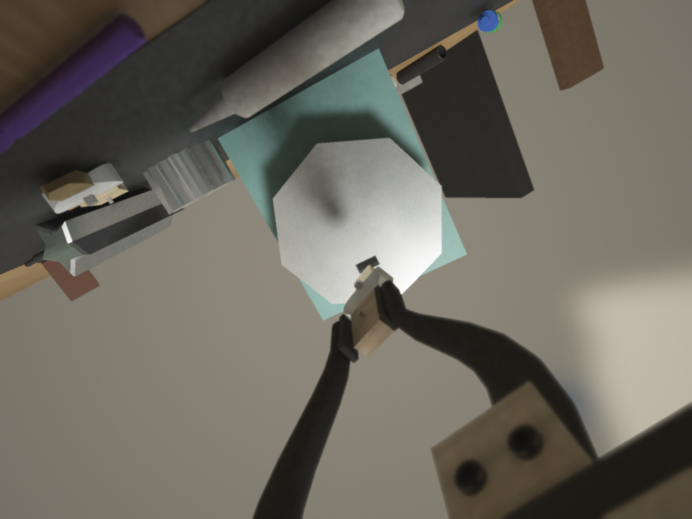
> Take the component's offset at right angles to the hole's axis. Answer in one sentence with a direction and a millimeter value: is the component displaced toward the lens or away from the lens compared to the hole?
It is displaced 5 mm toward the lens.
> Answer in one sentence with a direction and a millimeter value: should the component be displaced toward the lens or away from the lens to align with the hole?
It should be displaced 5 mm away from the lens.
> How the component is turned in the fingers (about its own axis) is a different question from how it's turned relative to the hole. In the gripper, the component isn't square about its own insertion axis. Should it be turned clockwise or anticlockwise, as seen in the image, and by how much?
clockwise, 9°
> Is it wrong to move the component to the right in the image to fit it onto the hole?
No
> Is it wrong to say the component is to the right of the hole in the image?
Yes
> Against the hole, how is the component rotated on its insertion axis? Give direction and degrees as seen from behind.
Anticlockwise 24°
